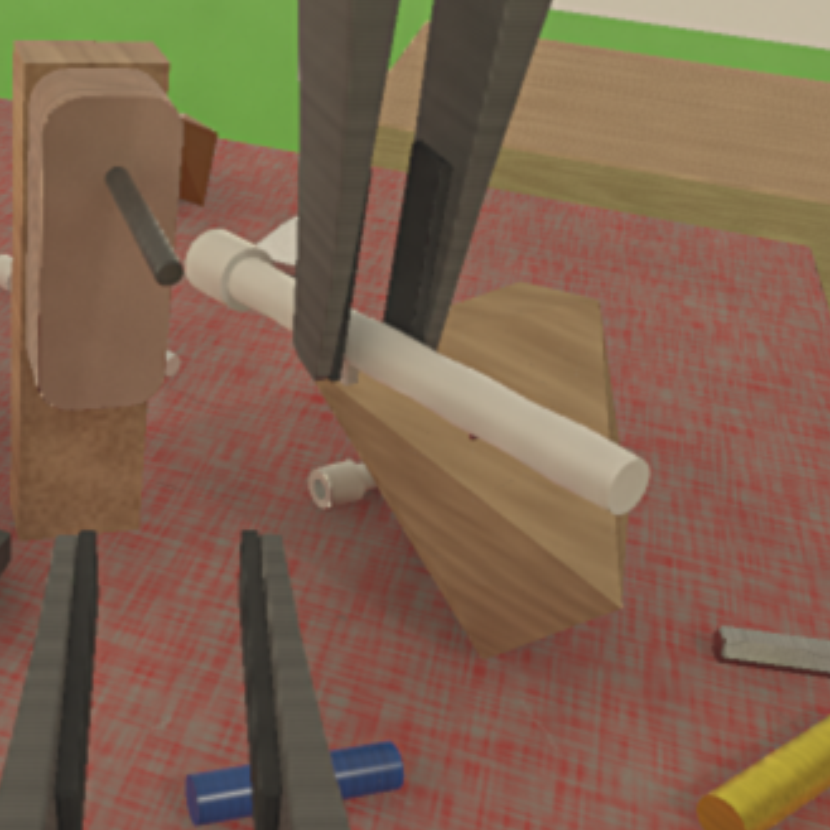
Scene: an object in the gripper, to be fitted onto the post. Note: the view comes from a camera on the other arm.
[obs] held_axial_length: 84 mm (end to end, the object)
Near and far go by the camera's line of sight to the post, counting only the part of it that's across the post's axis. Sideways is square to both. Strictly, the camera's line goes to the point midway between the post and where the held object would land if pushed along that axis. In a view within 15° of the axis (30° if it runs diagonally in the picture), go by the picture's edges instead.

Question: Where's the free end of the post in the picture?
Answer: (169, 274)

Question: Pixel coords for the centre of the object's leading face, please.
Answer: (211, 259)

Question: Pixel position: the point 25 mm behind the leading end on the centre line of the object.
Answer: (304, 310)

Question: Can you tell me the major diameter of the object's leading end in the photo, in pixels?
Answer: 64

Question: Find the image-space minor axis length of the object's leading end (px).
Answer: 50

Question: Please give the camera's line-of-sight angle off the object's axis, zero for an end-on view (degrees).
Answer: 39

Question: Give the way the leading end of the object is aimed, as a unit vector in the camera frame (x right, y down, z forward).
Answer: [-0.54, -0.33, 0.77]

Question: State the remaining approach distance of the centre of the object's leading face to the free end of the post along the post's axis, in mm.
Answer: 2.2 mm

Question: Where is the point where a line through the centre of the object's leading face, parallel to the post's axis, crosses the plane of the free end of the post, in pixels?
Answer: (207, 253)

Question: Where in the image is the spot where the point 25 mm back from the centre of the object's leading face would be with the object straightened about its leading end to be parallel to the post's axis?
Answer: (256, 332)
